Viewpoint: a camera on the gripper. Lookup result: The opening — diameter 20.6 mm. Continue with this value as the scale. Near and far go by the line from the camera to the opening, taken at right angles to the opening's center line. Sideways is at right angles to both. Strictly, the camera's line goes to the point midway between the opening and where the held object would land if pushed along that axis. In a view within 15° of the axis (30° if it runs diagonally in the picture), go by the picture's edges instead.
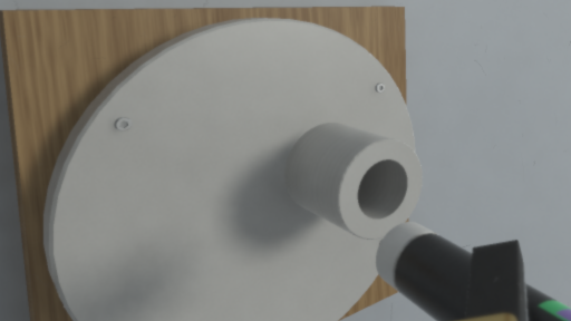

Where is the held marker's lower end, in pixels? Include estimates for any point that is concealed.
(401,251)

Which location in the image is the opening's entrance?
(383,189)

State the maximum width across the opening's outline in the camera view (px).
62

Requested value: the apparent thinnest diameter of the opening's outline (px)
46

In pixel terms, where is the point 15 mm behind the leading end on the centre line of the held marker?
(431,271)

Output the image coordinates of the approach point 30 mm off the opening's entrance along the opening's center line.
(441,212)

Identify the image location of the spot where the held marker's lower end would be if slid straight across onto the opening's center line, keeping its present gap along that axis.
(448,215)

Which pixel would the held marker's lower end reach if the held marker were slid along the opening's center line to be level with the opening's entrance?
(338,218)

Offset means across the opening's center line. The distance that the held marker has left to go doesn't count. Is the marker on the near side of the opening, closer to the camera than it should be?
Yes

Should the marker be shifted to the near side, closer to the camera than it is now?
No

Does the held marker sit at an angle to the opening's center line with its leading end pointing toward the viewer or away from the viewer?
Away

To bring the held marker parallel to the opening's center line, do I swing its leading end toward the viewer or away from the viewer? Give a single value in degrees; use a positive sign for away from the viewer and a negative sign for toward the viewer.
-6

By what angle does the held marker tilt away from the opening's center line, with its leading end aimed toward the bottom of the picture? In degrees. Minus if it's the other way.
-3

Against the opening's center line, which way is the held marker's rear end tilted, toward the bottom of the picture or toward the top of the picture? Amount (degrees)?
3° down

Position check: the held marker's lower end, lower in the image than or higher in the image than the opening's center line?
Lower

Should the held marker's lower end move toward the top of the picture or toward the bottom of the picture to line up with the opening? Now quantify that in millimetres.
14 mm up
